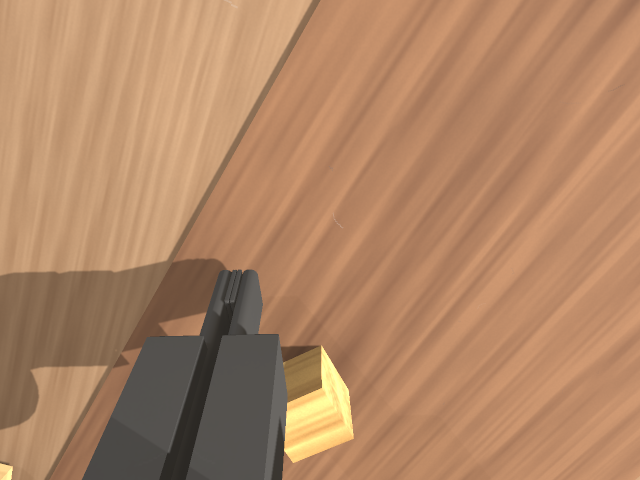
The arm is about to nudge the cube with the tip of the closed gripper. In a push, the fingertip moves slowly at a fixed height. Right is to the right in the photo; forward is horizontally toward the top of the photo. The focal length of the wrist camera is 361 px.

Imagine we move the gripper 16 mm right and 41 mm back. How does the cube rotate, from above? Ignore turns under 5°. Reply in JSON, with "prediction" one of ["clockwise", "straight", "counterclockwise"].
{"prediction": "counterclockwise"}

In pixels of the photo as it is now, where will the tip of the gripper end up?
[288, 382]

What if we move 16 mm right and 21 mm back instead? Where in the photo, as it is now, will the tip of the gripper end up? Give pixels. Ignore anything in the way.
[286, 338]

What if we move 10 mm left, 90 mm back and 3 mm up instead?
[230, 478]

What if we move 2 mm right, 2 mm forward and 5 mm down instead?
[249, 279]

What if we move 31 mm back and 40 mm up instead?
[220, 447]
